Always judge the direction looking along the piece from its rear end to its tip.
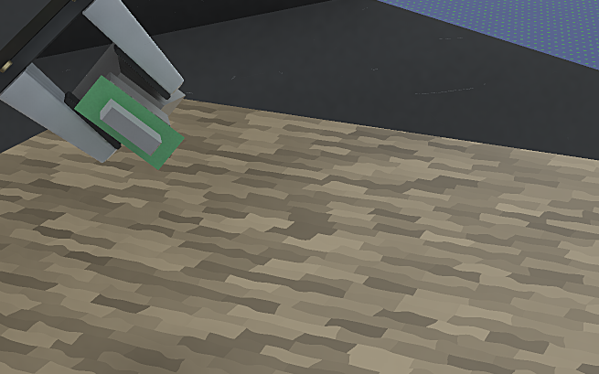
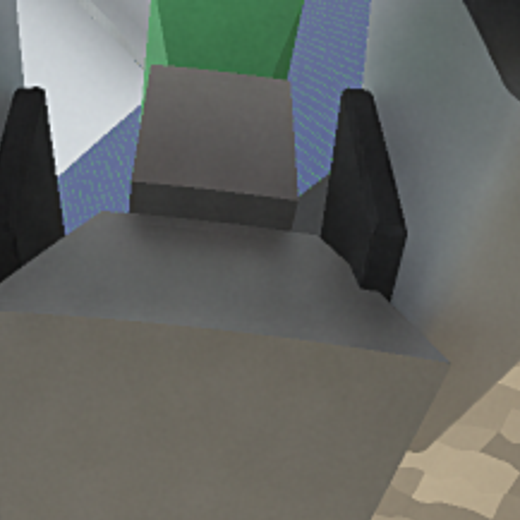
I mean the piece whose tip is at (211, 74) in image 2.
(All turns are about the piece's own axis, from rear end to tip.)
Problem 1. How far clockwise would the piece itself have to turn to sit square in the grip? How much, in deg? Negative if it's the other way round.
-6
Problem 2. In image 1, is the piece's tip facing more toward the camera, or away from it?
toward
